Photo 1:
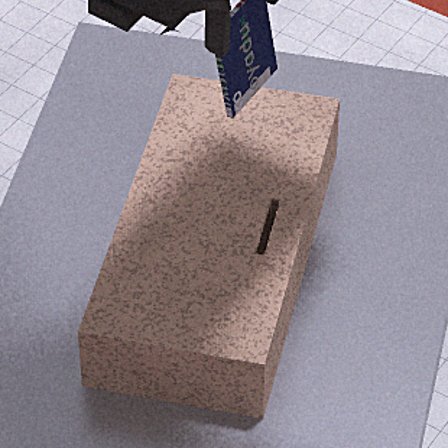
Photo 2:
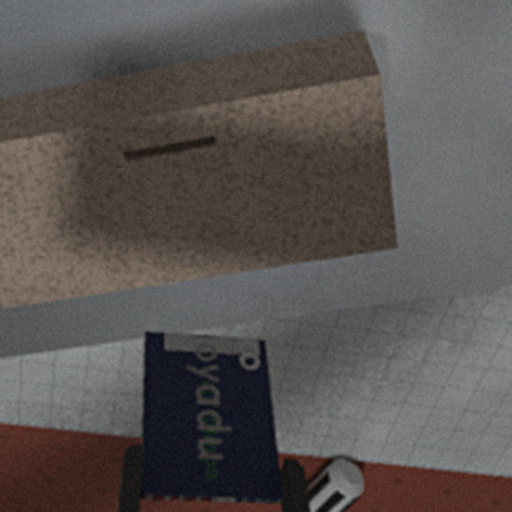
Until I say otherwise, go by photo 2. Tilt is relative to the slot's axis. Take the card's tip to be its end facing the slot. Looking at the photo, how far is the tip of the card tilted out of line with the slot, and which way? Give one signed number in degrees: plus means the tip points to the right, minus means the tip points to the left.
-3°
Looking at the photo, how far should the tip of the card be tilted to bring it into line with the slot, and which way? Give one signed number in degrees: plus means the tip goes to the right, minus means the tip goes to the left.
3°
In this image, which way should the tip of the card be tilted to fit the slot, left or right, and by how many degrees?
Right, 3 degrees
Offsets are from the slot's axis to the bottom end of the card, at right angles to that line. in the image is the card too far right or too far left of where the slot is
too far right
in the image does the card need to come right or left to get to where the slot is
left
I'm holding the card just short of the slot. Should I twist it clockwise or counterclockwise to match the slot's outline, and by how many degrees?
Counterclockwise, 21 degrees.
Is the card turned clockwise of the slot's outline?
Yes.
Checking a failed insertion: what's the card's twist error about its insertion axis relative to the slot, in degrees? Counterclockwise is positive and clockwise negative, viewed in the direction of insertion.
-21°
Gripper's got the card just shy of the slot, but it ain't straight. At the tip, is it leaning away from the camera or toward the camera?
Toward
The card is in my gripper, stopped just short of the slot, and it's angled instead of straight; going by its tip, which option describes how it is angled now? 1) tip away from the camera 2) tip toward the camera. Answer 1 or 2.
2
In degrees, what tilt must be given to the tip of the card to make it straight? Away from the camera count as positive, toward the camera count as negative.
+8°
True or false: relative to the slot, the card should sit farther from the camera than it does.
False
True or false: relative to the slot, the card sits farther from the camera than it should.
True
